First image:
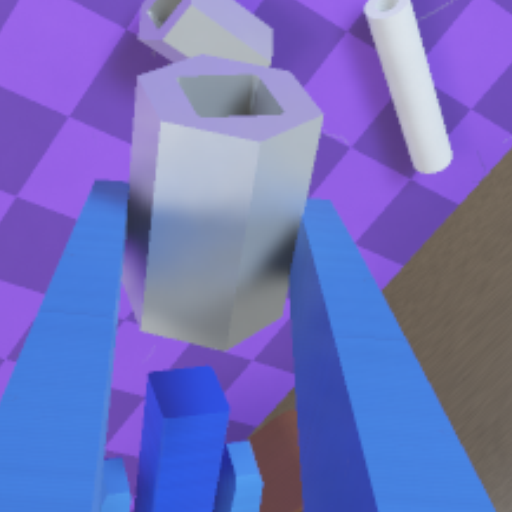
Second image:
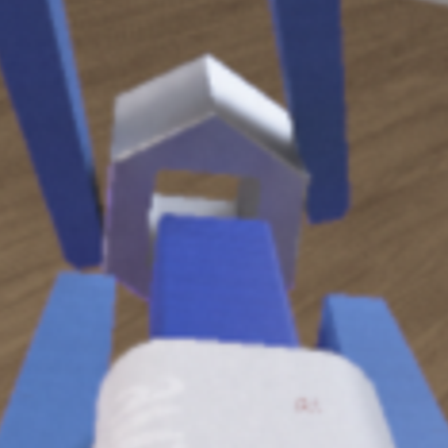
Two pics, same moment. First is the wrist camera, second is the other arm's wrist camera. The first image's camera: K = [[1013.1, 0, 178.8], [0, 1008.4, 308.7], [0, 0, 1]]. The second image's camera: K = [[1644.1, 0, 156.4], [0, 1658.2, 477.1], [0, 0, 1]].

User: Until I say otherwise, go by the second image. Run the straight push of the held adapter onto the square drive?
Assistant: Yes. It's lined up and straight, so guide it straight on.
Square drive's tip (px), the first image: (188, 391)
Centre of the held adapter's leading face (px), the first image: (200, 299)
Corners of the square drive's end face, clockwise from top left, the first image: (146, 372), (211, 365), (231, 410), (163, 419)
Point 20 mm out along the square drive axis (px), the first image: (204, 273)
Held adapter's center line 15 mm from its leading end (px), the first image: (214, 200)
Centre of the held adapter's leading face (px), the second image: (203, 225)
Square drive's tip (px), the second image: (209, 272)
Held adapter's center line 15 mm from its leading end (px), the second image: (199, 185)
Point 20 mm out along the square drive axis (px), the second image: (202, 211)
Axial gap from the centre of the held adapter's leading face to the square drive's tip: 15.7 mm
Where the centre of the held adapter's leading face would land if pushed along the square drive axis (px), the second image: (209, 274)
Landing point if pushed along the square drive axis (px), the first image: (188, 390)
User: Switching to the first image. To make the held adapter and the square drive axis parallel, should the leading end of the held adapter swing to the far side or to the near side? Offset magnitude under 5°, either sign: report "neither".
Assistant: neither
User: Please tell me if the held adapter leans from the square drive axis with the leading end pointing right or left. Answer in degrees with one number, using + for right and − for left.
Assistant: -0.1
